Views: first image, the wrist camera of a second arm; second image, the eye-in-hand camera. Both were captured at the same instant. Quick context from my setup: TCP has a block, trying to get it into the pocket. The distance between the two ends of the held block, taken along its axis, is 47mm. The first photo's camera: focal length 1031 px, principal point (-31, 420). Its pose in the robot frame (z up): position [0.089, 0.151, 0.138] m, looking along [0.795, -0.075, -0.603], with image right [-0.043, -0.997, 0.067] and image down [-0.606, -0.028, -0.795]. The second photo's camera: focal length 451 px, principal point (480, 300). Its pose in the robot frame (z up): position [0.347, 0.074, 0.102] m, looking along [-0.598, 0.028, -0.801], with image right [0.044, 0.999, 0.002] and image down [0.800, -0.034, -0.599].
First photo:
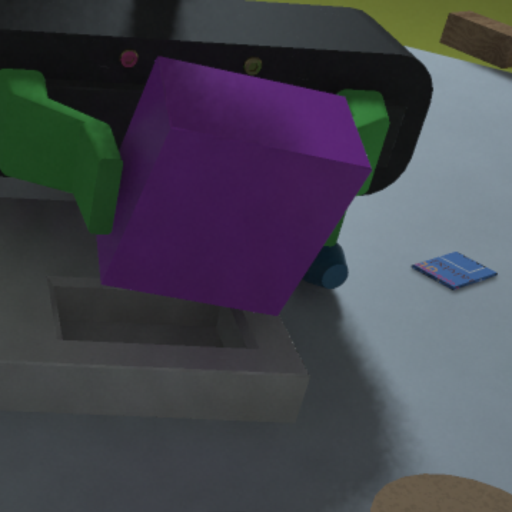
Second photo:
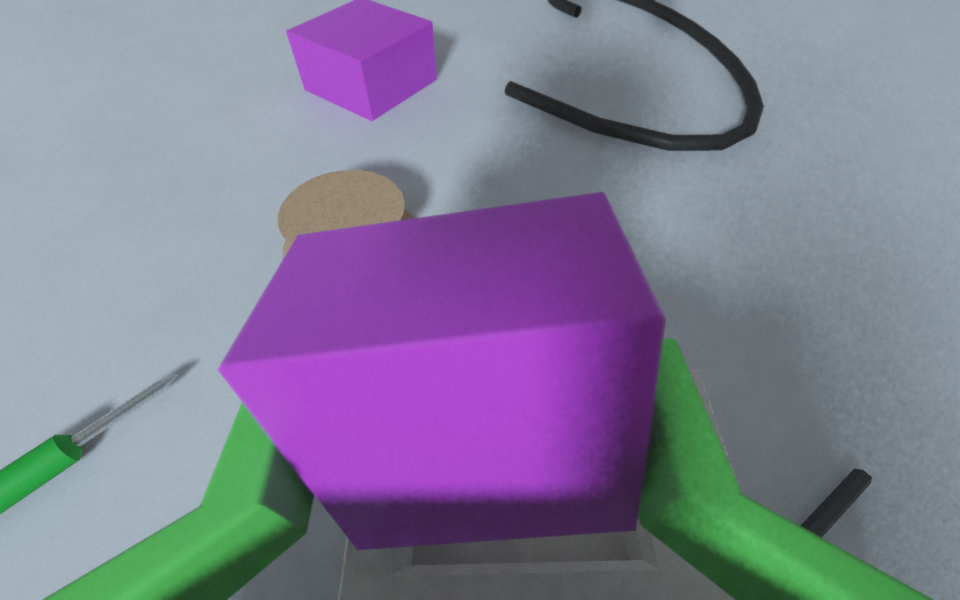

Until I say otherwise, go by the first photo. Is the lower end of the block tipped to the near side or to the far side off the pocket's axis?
Far side

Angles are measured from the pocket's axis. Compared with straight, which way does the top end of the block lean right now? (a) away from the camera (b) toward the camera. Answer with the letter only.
b

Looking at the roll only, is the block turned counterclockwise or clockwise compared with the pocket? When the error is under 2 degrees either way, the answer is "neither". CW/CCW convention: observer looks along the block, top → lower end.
neither

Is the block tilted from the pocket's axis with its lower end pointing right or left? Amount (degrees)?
Left, 12.1 degrees

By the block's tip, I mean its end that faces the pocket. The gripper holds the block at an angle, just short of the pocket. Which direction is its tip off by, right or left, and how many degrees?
Left, 12.1 degrees

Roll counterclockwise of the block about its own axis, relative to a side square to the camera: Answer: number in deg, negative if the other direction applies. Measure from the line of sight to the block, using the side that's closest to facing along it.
24.5

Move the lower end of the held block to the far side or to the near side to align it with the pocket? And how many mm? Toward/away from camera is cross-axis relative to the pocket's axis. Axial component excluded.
Near side, 1.8 mm

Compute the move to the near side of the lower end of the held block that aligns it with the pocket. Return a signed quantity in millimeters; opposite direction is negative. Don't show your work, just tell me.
1.8

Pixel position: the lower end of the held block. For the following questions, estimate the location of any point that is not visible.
(183, 264)

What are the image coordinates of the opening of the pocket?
(148, 310)

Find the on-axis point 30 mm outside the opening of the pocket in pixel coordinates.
(169, 206)

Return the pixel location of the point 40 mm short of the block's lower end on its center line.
(249, 136)

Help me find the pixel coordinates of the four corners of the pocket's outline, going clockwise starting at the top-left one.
(54, 279), (225, 288), (250, 344), (64, 335)

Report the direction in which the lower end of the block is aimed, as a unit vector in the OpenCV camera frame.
[-0.22, 0.61, 0.76]

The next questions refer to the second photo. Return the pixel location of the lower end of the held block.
(491, 466)

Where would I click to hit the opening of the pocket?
(520, 485)

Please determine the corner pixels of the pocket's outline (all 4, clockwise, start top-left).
(413, 423), (617, 419), (646, 558), (403, 564)

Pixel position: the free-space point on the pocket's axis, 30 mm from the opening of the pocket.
(533, 435)

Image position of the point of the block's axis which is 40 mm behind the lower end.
(450, 307)

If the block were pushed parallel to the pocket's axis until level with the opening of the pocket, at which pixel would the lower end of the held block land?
(489, 486)

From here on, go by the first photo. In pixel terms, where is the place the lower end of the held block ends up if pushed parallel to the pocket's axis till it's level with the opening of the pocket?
(173, 311)
